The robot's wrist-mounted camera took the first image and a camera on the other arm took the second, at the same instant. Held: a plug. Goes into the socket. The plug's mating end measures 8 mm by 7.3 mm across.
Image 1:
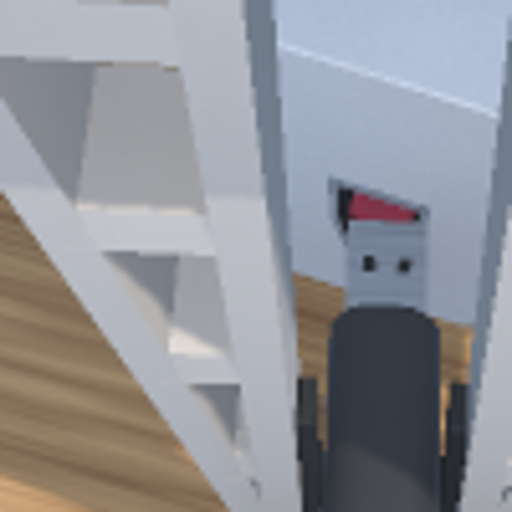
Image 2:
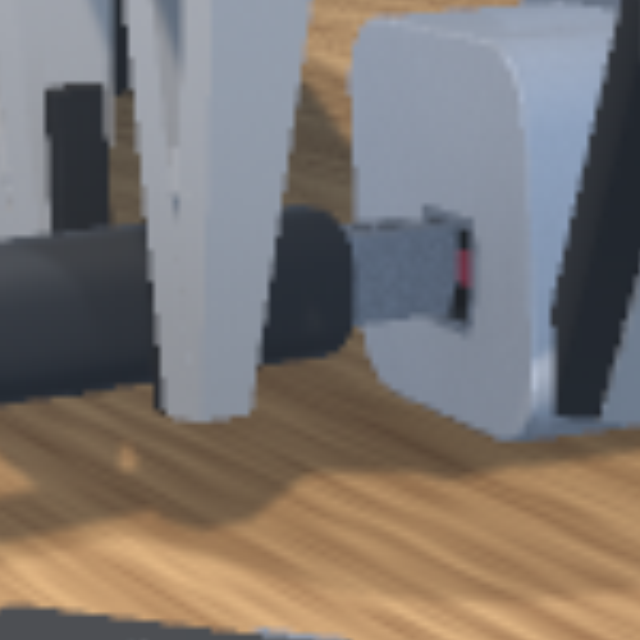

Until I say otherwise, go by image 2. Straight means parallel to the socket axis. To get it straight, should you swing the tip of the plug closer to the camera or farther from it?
closer
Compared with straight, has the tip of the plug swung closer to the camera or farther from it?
farther
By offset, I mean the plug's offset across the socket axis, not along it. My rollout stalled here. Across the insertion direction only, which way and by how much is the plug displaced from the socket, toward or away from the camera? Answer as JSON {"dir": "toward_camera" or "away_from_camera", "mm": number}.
{"dir": "toward_camera", "mm": 2.1}
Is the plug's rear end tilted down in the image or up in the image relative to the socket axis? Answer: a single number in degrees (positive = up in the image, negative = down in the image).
-1
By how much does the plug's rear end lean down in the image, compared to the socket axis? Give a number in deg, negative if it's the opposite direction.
1
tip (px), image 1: (387, 244)
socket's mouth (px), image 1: (377, 224)
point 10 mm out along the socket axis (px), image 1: (346, 299)
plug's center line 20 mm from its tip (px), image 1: (383, 408)
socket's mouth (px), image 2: (450, 271)
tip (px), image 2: (427, 265)
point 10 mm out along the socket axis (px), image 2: (339, 284)
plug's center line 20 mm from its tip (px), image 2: (236, 290)
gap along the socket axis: 2.8 mm
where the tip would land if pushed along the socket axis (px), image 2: (459, 261)
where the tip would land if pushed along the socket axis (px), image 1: (395, 223)
